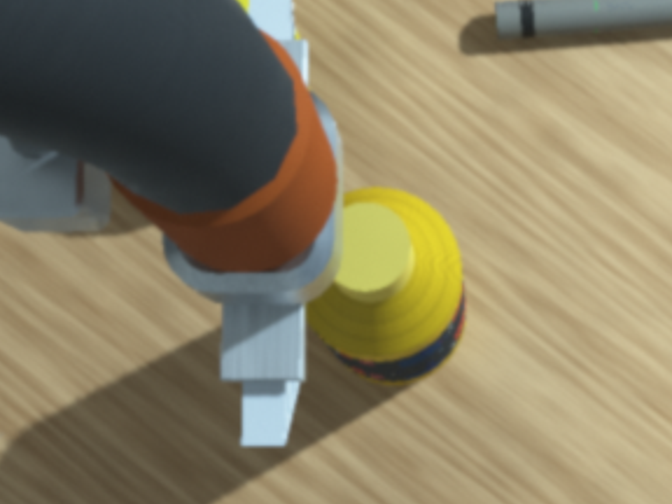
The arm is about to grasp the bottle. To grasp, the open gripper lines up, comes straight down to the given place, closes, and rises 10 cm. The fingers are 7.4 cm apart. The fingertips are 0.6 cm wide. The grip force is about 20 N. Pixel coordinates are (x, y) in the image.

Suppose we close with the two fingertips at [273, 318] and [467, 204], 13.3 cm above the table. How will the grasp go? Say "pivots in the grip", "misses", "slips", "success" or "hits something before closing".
success
